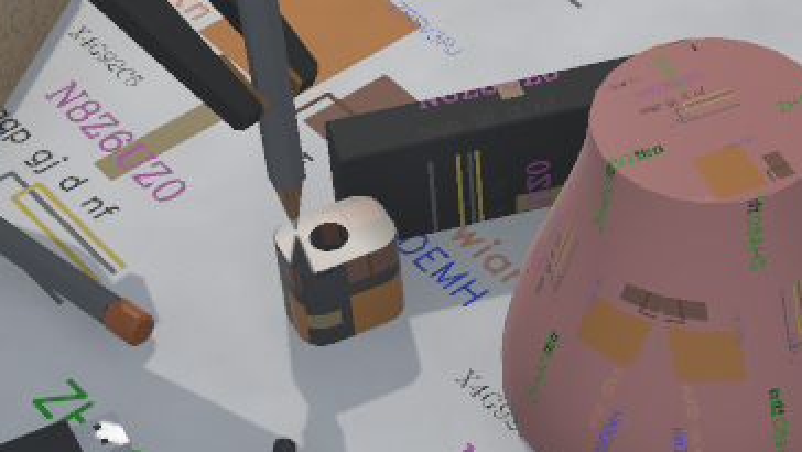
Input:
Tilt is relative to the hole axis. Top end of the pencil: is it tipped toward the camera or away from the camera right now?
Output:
toward
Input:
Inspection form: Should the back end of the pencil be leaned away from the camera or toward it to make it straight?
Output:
The back end should be leaned 4° away from the camera.
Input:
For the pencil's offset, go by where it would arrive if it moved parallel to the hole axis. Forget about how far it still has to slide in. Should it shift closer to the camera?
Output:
Yes
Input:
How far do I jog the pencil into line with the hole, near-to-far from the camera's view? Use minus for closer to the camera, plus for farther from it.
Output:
-3 mm
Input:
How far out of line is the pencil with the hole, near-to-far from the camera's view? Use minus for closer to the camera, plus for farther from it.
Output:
+3 mm
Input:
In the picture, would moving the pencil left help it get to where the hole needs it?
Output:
No
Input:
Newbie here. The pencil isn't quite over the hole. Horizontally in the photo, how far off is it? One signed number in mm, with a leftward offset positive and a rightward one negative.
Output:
+8 mm
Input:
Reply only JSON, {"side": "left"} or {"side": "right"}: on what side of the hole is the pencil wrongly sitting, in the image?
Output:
{"side": "left"}
